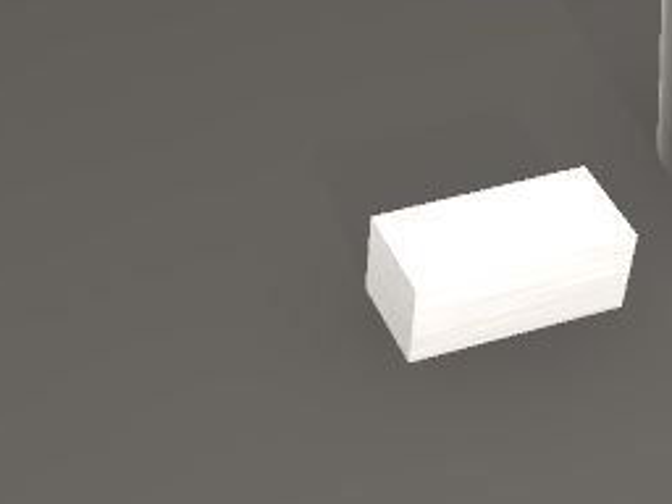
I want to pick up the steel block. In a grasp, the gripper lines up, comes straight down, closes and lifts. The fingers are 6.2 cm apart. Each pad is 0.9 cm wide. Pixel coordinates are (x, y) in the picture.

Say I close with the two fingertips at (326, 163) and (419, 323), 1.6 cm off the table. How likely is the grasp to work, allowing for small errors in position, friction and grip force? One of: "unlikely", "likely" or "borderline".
borderline
